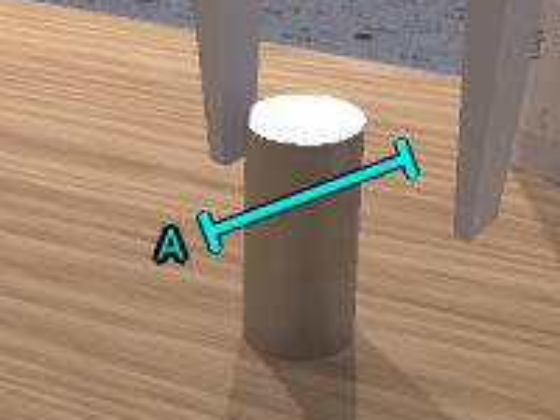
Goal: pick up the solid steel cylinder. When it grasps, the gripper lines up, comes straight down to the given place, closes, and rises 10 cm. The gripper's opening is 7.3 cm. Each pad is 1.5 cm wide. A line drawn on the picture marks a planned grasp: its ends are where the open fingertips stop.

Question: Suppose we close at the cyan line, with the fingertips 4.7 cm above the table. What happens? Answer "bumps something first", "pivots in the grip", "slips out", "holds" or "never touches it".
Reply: holds
